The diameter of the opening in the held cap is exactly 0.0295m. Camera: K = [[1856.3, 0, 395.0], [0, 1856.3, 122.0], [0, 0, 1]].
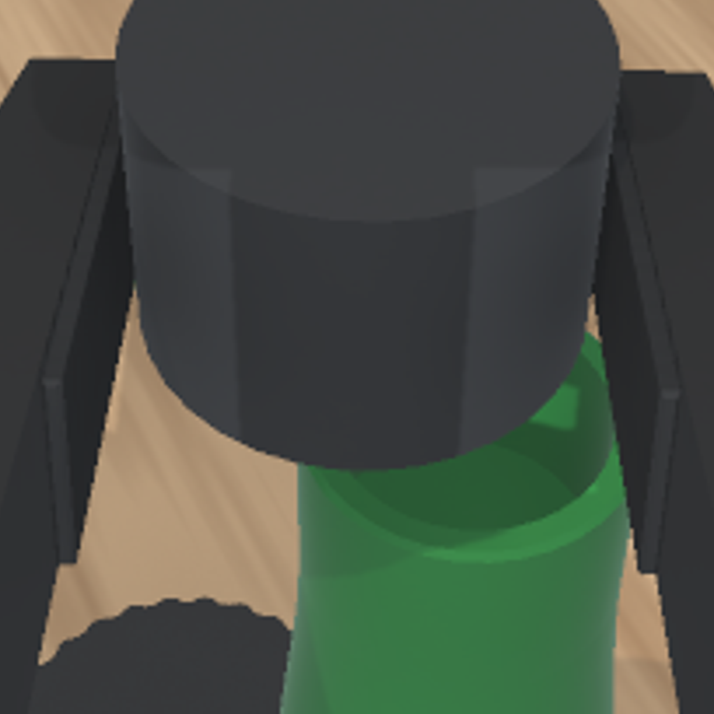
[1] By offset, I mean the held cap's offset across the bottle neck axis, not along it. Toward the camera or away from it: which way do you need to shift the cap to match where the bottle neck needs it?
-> Away
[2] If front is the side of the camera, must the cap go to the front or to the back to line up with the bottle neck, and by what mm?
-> To the back, 0.9 mm.
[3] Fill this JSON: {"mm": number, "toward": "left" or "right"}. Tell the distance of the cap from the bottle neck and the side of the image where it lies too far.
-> {"mm": 8.8, "toward": "left"}
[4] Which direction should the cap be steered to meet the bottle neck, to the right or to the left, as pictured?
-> It should be steered to the right.
